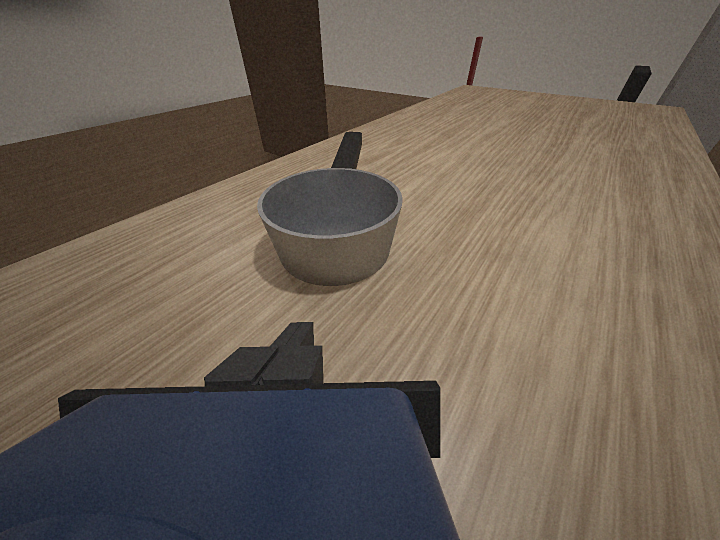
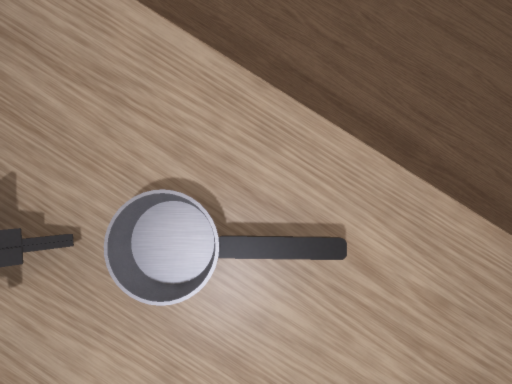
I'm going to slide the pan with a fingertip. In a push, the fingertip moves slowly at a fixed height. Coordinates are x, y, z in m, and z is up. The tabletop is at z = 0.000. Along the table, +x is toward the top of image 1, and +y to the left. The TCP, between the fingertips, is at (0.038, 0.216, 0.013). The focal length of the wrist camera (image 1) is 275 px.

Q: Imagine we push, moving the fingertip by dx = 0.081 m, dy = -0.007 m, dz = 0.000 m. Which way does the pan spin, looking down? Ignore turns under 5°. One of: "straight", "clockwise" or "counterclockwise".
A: straight
